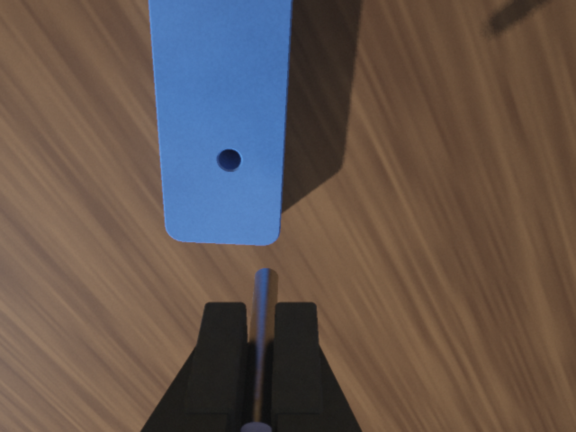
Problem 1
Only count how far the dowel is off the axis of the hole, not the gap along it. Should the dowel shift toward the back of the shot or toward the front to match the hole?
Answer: Toward the front
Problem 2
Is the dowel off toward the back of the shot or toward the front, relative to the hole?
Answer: Toward the back
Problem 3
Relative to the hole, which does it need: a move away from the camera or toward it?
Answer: toward
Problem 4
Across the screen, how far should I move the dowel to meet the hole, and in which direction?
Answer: 11.6 mm to the left
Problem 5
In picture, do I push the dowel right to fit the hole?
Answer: No
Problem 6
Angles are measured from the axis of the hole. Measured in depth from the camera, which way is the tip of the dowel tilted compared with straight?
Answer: Toward the camera
